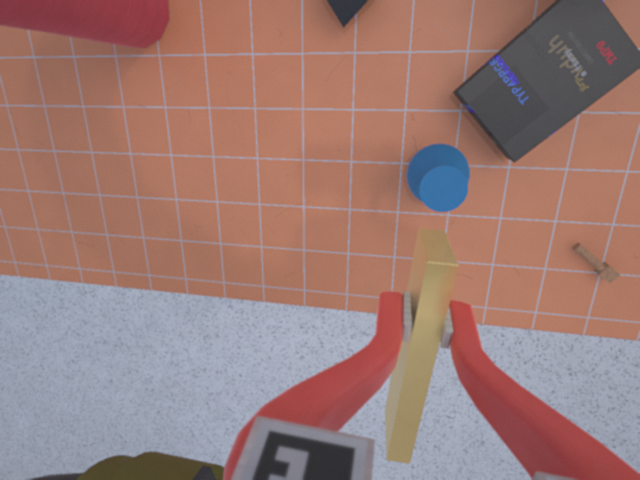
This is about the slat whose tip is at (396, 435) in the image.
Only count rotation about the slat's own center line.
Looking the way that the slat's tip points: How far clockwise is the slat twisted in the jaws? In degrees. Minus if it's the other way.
-4

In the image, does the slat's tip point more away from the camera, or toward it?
away

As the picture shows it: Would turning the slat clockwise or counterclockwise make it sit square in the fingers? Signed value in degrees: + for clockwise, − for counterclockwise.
+4

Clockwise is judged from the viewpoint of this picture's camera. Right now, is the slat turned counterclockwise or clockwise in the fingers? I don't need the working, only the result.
counterclockwise

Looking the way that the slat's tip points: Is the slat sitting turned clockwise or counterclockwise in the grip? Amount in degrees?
counterclockwise, 4°
